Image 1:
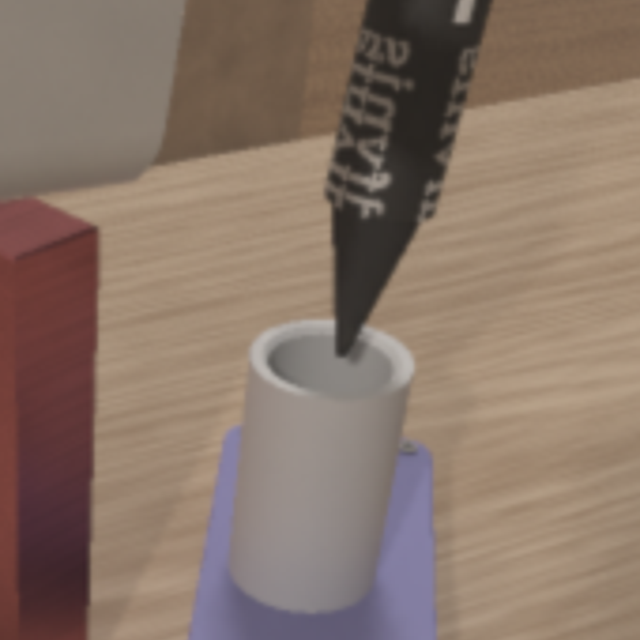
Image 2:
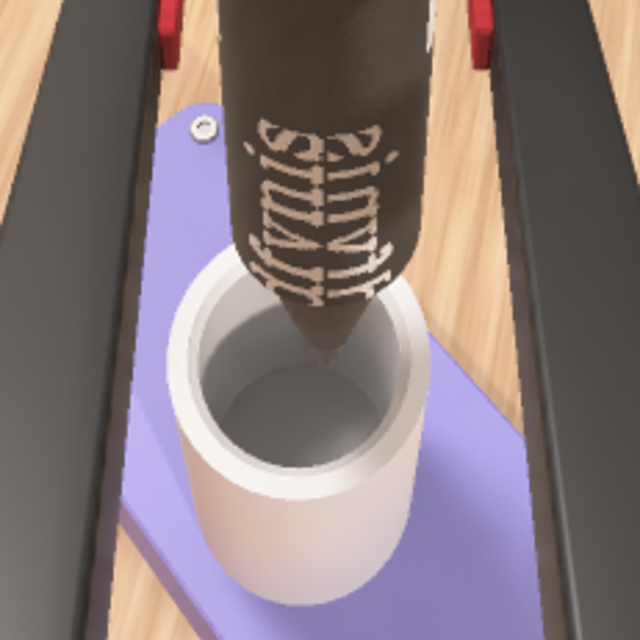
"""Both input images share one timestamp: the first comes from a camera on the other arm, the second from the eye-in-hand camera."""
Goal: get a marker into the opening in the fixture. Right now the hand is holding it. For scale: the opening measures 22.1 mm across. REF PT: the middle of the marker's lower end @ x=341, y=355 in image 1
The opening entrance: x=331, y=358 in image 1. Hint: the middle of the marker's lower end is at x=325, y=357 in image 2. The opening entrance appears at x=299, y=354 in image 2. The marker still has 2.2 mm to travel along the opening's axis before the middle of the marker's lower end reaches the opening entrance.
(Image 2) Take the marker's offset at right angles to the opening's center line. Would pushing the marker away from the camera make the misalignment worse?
No
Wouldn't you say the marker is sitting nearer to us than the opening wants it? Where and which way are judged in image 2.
Yes
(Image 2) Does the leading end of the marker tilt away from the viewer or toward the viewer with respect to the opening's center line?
Toward
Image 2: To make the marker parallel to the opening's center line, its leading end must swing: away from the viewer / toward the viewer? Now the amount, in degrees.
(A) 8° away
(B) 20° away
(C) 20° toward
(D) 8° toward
A
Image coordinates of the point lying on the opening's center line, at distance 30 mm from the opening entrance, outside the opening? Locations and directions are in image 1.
x=355, y=194
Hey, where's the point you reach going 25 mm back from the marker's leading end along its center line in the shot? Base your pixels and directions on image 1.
x=376, y=214
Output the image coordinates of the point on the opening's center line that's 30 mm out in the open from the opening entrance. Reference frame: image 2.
x=295, y=240
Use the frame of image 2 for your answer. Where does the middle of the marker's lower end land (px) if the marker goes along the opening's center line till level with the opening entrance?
x=325, y=364
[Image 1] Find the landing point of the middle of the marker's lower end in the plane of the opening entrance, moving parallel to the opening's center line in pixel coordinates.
x=339, y=366
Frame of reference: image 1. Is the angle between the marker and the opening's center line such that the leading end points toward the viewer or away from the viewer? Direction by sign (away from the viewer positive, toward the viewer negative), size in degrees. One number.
-7
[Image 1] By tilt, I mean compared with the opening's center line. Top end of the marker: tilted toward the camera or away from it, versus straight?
Away
